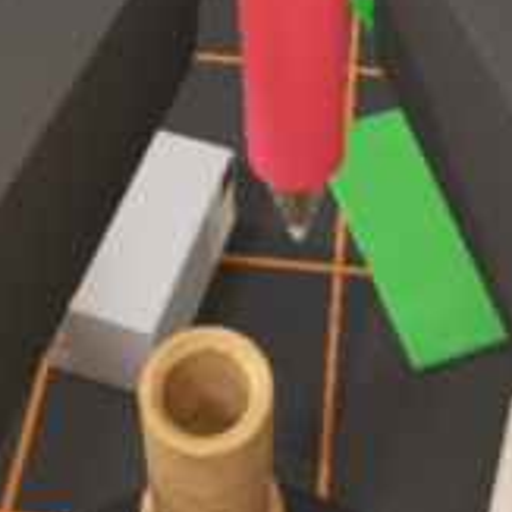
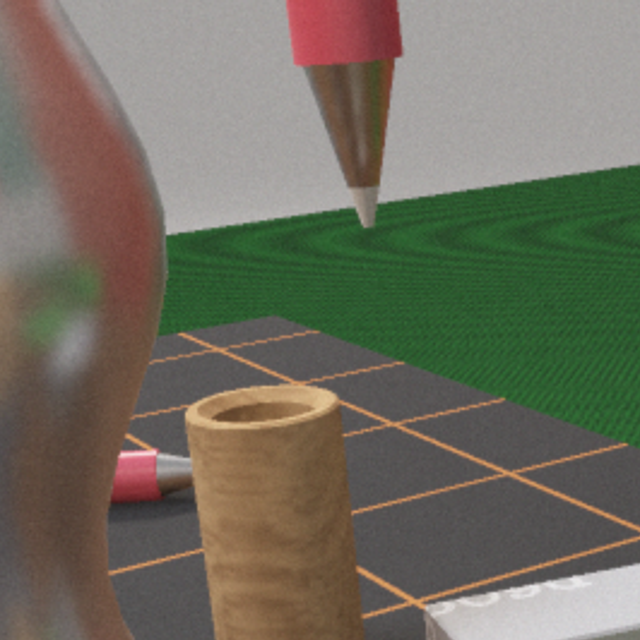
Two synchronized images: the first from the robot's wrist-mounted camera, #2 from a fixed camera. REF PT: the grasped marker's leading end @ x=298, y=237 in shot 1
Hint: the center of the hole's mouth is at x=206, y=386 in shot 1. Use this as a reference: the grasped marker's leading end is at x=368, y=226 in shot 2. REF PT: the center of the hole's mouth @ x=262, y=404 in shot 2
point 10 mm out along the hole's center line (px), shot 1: x=204, y=348
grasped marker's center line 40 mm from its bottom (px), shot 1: x=294, y=30
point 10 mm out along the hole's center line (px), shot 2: x=252, y=323
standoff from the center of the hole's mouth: 21.4 mm
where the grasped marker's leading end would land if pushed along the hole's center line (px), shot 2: x=385, y=405
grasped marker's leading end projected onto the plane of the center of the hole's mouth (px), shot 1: x=294, y=323
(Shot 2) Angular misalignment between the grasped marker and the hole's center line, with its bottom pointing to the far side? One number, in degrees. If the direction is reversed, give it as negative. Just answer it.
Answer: -2
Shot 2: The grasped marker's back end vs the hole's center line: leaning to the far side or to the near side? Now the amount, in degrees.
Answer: far side, 2°
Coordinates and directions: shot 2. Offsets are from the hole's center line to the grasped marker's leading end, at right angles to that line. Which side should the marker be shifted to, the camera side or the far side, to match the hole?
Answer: The far side, 5.9 mm.
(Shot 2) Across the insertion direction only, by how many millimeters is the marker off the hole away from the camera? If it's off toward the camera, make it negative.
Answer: -5.9 mm
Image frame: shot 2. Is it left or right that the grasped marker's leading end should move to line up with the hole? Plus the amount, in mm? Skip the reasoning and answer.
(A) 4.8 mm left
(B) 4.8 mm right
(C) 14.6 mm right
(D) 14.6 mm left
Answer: D
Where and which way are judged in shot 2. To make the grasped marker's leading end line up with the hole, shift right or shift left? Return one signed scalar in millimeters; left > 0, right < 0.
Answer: 14.6
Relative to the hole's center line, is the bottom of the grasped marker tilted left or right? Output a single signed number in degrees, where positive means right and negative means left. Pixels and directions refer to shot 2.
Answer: 1
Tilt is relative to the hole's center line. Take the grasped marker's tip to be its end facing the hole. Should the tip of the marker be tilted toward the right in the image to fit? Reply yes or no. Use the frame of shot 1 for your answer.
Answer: no
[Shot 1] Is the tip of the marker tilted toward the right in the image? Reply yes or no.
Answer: yes
